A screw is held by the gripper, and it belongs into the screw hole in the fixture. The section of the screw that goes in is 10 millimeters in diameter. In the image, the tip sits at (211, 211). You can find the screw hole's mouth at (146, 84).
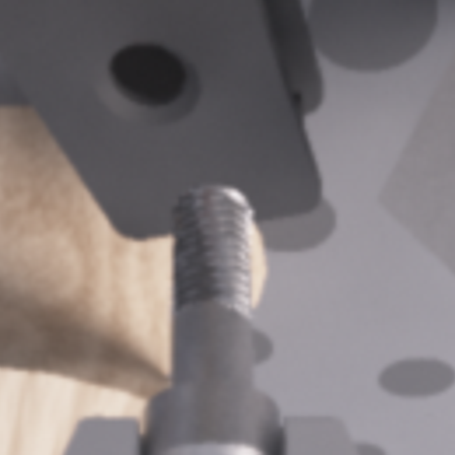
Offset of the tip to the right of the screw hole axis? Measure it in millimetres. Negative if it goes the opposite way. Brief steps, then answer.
Tip at (211, 211), screw hole at (146, 84)
Gap along the axis ≈ 20.0 mm
Pushed straight in, it lands at (221, 94)
Its miss has a component of 74.9 px to the right
Scale that way ≈ 7.45 px/mm
Offset = 74.9 / 7.45 = 10.1 mm
Final answer: +10.1
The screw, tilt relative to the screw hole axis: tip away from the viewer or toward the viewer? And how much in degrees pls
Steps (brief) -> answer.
If it were straight, the screw would be seen about 50° from end-on
It's seen about 48° from end-on
Its rear end leans 50 - 48 = 2° toward the viewer, so its tip points away from the viewer
Final answer: Away, 2 degrees
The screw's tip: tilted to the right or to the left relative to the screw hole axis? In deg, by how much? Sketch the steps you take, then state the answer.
Tip at (211, 211)
30 mm back along its center line: (211, 416)
If it were straight, that would be at (194, 419)
The difference has a component of 16.0 px to the right
At about 8.87 px/mm, that's 16.0 / 8.87 = 1.8 mm
Its rear end leans asin(1.8 / 30) = 3° that way, so its tip points to the left
Final answer: Left, 3 degrees
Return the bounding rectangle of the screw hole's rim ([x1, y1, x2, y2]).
[107, 52, 186, 114]
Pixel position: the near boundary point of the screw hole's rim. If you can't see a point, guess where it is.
(148, 52)
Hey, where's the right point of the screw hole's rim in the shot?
(186, 90)
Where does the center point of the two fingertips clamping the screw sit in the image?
(211, 430)
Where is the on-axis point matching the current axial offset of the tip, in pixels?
(131, 201)
